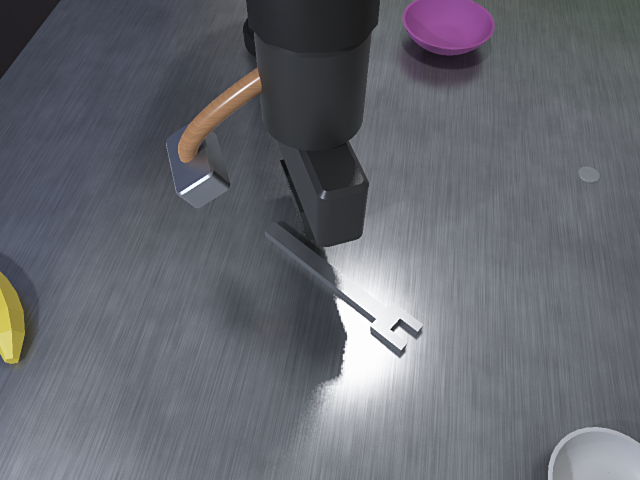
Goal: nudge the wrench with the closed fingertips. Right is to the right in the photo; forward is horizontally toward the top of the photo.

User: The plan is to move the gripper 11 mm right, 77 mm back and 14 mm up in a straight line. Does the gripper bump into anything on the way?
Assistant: Yes
